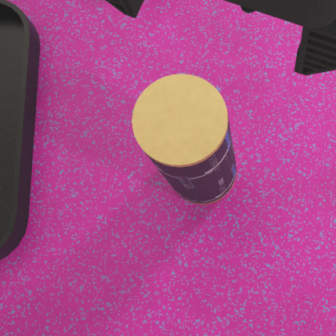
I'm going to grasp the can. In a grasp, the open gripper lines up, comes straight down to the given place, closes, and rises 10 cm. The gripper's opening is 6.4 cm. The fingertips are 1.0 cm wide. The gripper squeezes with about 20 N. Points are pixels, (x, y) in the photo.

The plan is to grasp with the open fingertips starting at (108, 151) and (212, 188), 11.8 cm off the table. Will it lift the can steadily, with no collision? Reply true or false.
false
